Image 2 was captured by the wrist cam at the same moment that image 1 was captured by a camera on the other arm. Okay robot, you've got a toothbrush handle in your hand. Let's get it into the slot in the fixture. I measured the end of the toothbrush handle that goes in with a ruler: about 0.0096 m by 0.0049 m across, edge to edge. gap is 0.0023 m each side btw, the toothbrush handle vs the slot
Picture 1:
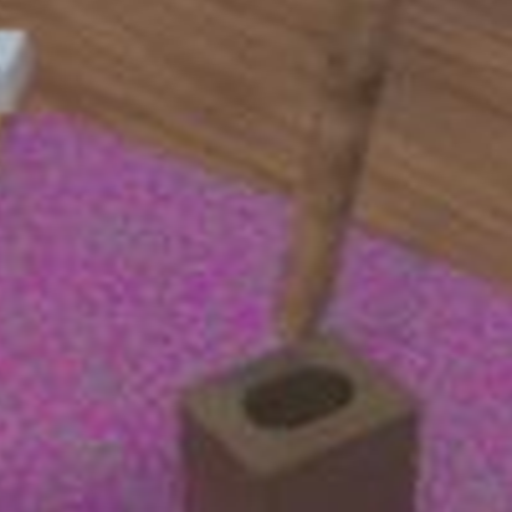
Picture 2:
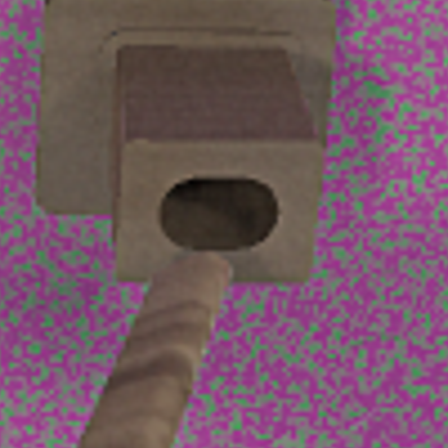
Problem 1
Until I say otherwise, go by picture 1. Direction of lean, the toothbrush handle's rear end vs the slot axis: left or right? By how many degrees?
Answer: Right, 10 degrees

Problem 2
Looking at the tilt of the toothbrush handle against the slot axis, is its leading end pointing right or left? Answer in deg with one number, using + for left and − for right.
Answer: 10

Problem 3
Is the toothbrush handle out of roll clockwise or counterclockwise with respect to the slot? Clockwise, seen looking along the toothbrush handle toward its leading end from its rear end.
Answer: Counterclockwise

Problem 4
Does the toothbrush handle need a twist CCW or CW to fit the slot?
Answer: It needs a 29° twist CW.

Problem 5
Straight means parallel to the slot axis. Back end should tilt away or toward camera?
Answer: toward

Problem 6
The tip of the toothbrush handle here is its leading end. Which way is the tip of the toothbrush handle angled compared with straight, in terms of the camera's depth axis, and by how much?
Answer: Toward the camera, 7°

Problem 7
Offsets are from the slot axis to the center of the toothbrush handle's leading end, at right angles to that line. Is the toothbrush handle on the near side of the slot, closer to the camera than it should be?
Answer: No

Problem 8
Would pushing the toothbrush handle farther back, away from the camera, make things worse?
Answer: Yes

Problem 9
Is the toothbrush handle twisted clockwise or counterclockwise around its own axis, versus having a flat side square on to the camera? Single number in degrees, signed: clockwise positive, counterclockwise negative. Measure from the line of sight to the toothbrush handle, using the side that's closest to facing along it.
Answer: 21

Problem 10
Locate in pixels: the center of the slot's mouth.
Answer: (298, 397)

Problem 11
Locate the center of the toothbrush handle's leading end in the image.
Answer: (296, 335)

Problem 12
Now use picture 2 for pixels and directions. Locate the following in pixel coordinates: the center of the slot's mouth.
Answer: (218, 214)

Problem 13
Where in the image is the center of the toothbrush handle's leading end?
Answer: (195, 265)

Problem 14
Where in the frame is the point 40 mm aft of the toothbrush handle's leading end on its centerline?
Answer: (130, 432)

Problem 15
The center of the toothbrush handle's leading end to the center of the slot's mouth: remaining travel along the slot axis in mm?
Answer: 5.3 mm

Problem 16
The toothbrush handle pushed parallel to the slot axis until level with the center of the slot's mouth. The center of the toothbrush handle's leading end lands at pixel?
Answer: (192, 247)

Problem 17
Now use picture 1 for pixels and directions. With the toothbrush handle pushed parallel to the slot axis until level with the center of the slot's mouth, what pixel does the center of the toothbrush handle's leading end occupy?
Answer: (296, 371)

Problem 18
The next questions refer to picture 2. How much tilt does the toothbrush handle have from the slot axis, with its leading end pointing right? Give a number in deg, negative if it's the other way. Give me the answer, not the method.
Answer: 12
